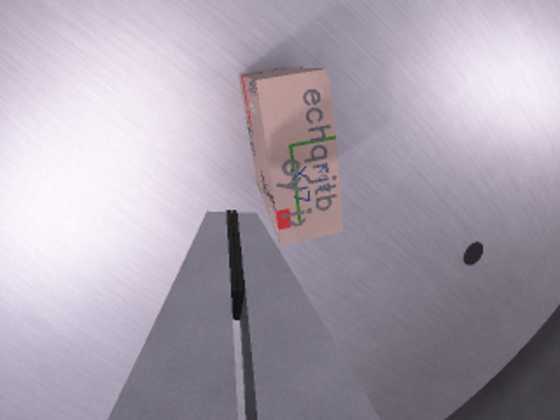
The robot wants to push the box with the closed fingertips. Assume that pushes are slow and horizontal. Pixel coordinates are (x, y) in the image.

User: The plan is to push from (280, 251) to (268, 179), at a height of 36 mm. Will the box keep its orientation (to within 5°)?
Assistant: No.
